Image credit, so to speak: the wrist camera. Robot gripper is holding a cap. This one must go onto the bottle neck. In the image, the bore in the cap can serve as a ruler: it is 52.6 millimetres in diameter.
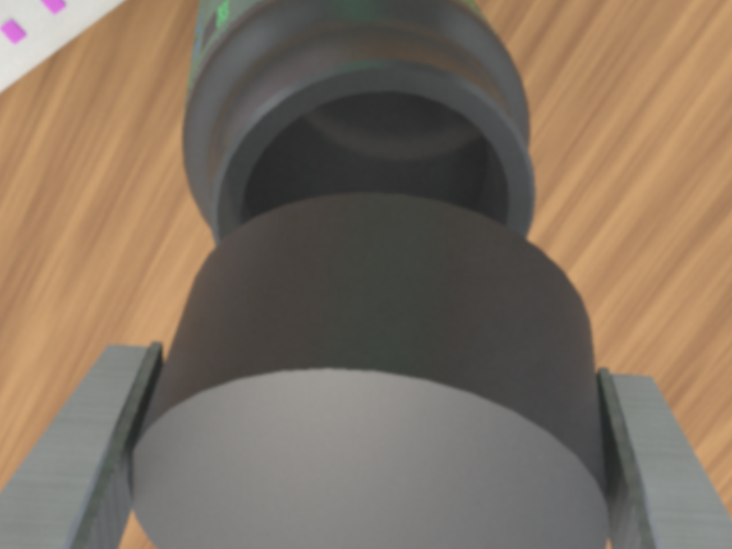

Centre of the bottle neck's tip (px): (377, 216)
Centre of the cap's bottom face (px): (387, 344)
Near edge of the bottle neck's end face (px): (344, 72)
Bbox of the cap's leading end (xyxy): [189, 191, 591, 462]
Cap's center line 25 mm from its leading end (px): (367, 507)
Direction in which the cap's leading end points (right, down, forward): [0.09, -0.62, 0.78]
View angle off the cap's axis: 50.0°
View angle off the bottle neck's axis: 30.6°
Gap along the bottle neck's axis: 19.8 mm
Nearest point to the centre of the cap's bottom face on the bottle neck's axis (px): (395, 288)
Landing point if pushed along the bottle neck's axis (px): (370, 267)
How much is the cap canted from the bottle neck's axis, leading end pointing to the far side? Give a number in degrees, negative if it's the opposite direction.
-10.0
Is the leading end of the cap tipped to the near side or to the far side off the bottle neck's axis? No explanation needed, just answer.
Near side
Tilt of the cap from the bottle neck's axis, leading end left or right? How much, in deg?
Right, 15.2°
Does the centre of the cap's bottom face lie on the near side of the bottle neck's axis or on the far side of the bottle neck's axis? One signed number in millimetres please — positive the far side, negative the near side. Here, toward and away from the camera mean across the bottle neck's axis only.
+8.9
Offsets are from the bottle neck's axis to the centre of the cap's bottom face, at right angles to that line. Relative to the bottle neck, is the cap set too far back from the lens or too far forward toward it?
Too far back from the lens, 8.9 mm.
